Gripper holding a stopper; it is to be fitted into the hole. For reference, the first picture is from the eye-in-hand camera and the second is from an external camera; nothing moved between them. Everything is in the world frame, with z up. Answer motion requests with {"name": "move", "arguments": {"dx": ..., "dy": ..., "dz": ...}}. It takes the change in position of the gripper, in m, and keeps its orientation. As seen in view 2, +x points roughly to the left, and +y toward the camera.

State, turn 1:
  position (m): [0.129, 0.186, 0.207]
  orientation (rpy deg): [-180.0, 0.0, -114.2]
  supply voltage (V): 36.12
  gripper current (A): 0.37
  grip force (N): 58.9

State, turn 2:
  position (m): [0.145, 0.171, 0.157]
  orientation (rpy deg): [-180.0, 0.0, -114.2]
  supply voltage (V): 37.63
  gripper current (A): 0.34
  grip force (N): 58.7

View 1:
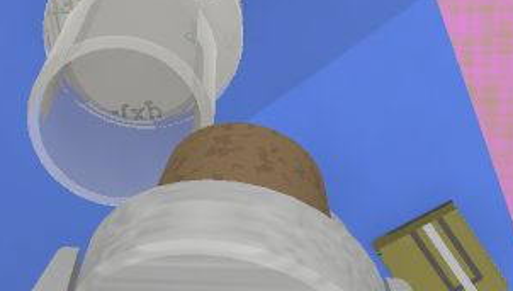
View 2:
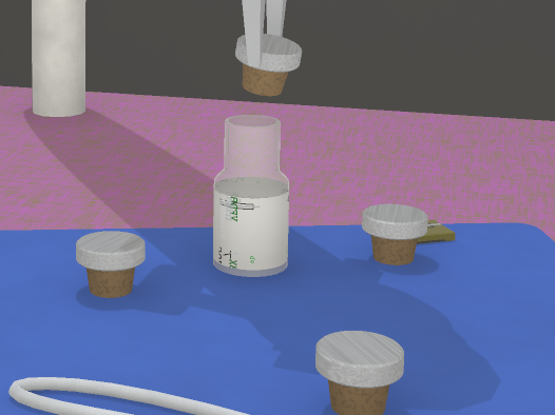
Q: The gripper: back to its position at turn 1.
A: {"name": "move", "arguments": {"dx": -0.016, "dy": 0.015, "dz": 0.050}}
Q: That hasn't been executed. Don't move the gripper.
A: {"name": "move", "arguments": {"dx": 0.000, "dy": 0.000, "dz": 0.000}}
